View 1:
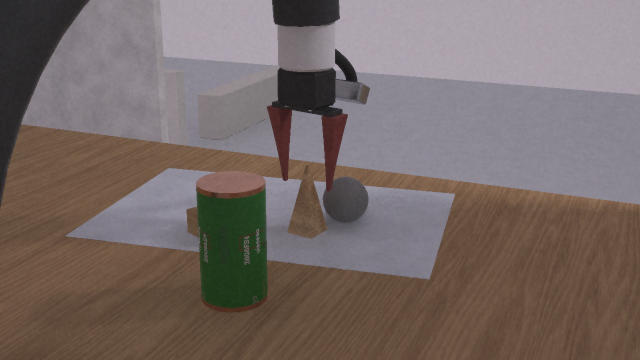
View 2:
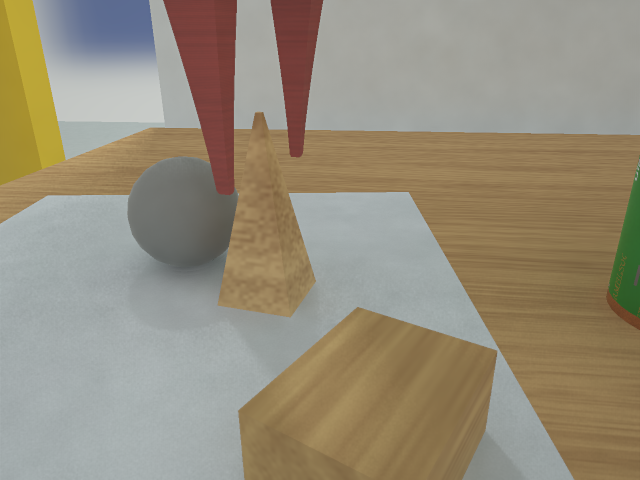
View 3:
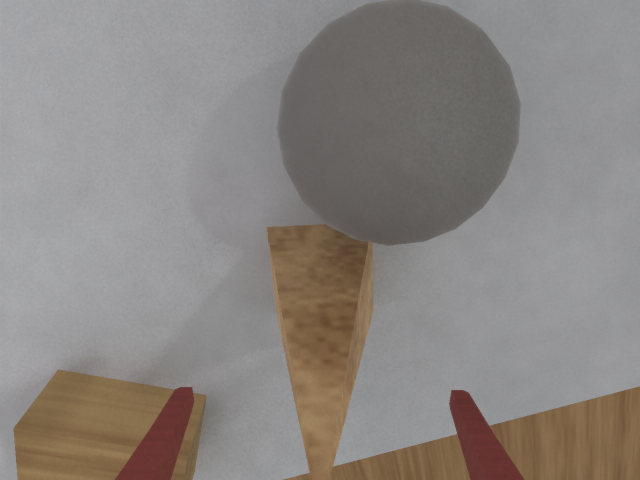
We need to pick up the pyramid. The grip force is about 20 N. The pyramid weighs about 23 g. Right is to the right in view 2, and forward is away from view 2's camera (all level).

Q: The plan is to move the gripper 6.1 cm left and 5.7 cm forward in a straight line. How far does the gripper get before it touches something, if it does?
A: All the way
